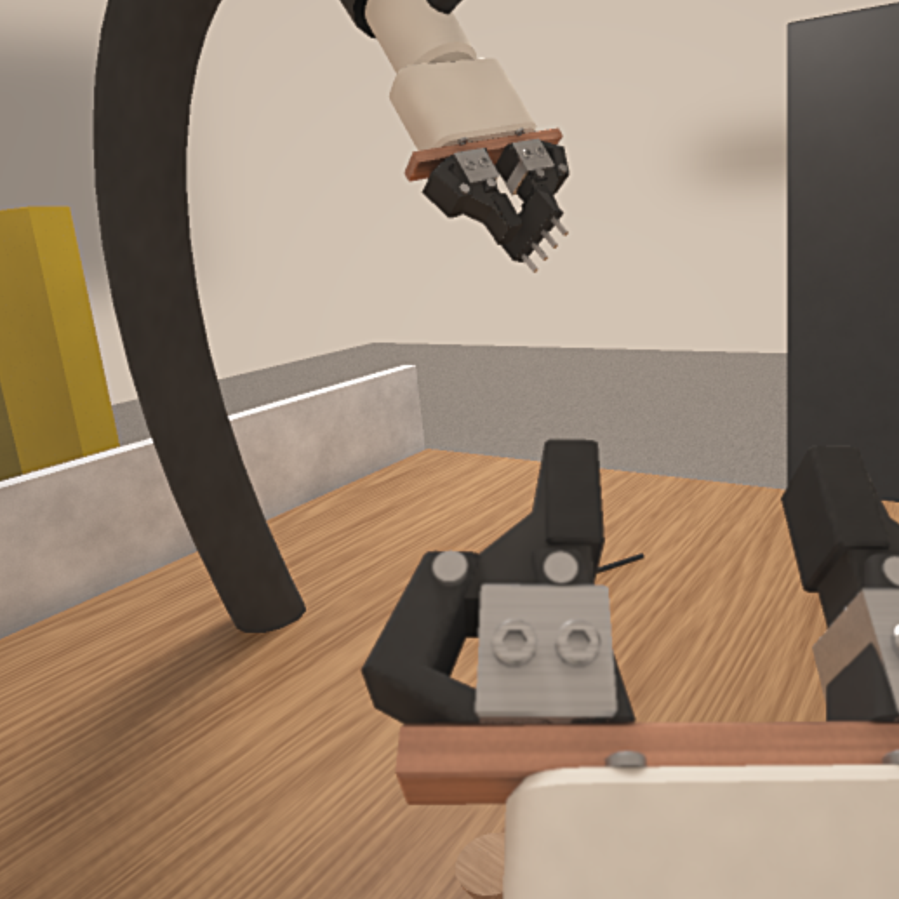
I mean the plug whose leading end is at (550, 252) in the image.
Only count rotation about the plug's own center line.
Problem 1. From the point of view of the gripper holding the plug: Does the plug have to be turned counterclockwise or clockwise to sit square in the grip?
clockwise
